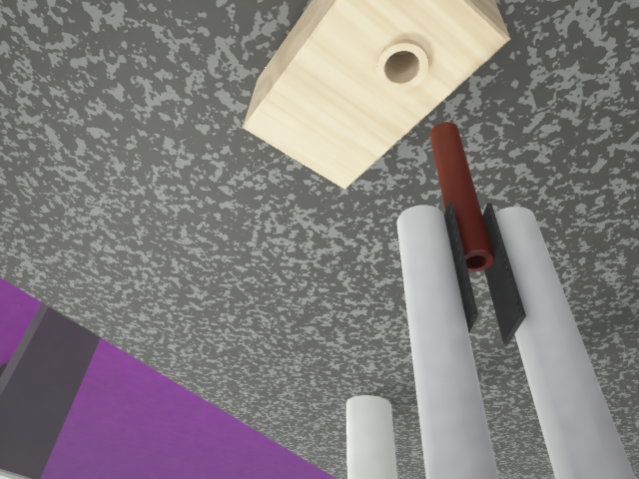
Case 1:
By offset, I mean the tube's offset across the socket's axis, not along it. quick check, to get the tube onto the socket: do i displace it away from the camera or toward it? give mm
toward the camera, 20.6 mm

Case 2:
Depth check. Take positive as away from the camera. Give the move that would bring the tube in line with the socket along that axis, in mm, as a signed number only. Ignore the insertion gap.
-20.6

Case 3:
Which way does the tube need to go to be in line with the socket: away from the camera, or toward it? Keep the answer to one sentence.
It needs to go toward the camera.

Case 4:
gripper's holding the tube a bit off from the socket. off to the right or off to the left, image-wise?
to the right

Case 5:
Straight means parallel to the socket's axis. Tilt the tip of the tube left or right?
Right

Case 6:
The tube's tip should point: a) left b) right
b

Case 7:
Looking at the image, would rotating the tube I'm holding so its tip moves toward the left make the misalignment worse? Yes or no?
Yes
